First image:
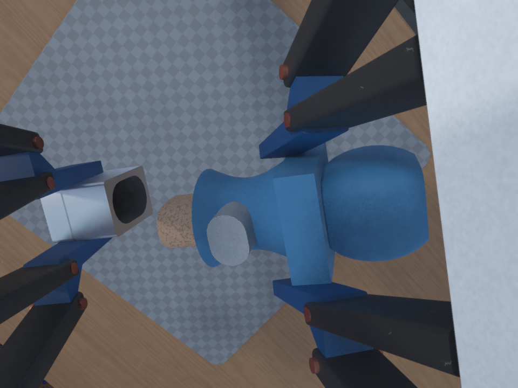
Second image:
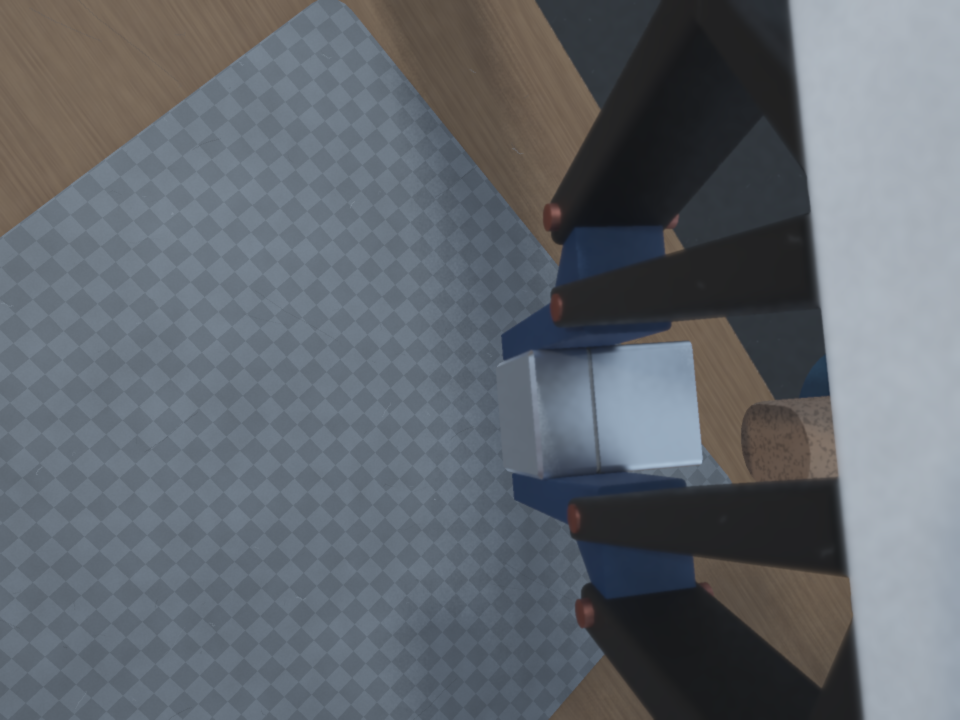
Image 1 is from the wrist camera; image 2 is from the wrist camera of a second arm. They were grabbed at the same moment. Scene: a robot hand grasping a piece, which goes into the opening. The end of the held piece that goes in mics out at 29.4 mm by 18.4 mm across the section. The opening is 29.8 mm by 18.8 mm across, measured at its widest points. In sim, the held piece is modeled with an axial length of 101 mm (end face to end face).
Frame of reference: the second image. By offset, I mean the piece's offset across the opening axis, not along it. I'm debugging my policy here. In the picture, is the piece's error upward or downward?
Downward
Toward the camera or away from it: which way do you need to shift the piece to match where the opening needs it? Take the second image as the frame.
Away
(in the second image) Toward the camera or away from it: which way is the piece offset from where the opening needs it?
Toward
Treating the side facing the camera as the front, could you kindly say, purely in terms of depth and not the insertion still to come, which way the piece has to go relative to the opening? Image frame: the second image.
Toward the back
